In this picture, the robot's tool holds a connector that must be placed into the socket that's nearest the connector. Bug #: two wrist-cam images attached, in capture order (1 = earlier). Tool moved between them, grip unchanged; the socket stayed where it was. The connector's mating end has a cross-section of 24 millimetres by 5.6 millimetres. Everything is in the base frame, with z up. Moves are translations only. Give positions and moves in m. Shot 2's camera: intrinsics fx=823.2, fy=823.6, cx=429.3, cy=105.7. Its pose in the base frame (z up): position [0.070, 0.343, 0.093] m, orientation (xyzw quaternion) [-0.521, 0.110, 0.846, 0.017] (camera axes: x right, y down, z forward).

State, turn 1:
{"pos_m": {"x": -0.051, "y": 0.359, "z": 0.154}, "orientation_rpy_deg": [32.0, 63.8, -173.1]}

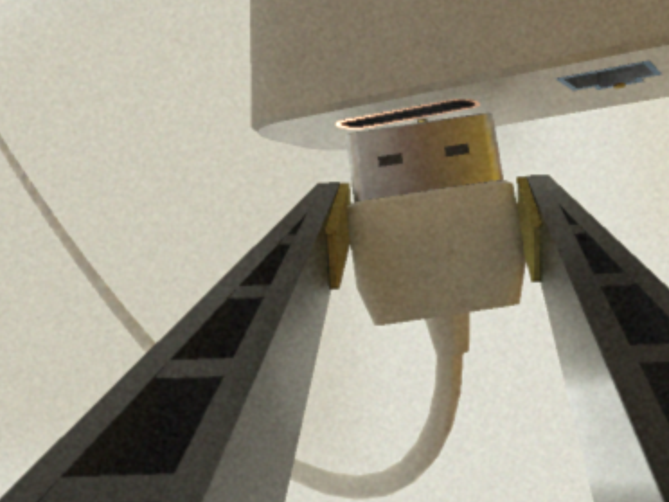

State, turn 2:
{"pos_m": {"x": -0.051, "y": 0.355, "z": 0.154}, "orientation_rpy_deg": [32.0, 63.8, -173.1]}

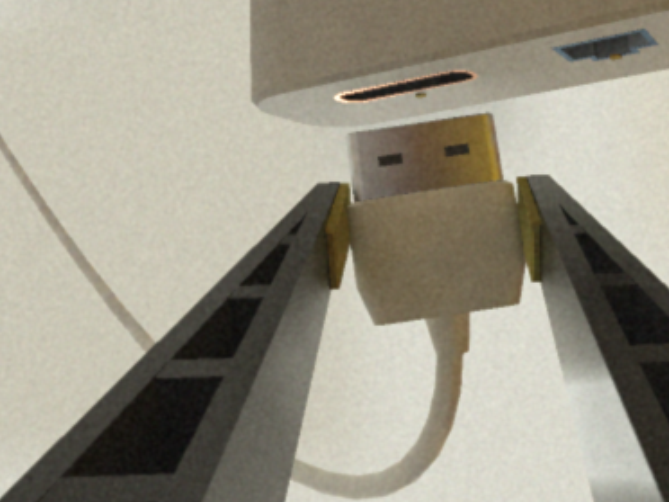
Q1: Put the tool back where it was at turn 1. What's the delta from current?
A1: {"x": 0.000, "y": 0.004, "z": 0.000}
